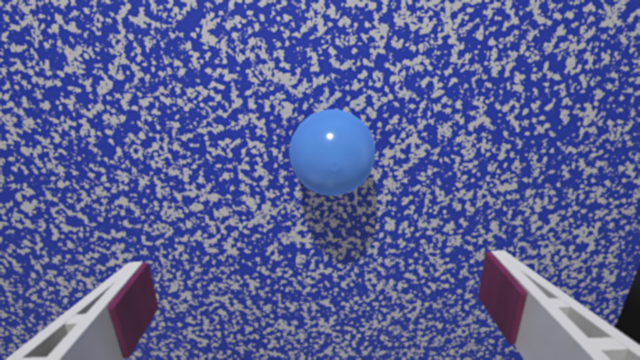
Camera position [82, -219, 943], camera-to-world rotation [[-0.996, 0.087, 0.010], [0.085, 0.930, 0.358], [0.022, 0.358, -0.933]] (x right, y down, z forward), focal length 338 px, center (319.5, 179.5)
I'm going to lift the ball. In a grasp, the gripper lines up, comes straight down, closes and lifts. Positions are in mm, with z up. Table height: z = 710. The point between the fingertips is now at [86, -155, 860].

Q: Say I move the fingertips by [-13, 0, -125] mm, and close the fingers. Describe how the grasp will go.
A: It's held firmly, and lifts cleanly.
